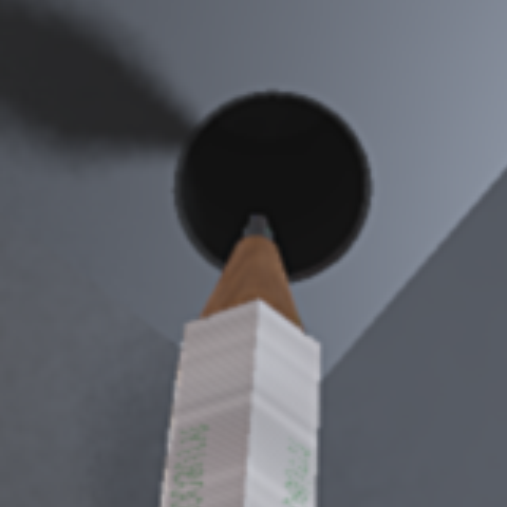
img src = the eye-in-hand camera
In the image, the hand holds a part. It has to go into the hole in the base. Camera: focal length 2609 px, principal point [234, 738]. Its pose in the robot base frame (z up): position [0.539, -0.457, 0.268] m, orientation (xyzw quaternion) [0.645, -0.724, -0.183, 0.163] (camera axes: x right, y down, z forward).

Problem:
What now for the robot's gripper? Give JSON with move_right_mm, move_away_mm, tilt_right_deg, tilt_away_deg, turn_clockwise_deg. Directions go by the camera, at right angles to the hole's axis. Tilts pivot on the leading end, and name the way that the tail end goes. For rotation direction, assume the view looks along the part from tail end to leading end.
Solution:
{"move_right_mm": 1.2, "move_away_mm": 0.4, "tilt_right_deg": 3, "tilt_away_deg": -9, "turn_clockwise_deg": 0}
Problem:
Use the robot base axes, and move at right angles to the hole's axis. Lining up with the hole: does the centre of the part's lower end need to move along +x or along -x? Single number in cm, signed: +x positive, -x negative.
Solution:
-0.04
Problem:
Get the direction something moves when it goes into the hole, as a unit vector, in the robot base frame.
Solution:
[0.00, 0.00, -1.00]
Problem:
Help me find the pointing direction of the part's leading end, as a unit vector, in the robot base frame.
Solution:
[0.15, -0.06, -0.99]
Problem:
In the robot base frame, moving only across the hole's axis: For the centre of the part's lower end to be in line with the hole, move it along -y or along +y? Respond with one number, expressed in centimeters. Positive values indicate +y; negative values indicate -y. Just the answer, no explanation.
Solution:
-0.12
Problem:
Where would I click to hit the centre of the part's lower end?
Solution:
[258, 221]
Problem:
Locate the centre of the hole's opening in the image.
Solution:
[272, 189]
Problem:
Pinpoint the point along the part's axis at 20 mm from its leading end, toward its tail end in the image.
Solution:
[248, 348]
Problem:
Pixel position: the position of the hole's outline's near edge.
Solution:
[269, 97]
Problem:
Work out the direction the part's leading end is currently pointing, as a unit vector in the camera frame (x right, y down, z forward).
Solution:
[0.04, -0.60, 0.80]
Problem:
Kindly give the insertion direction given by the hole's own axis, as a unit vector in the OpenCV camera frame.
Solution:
[0.00, -0.47, 0.88]
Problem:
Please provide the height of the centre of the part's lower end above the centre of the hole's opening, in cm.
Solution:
0.93
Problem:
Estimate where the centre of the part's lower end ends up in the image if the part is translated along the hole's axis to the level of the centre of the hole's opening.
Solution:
[257, 186]
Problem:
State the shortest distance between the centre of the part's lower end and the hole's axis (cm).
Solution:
0.12
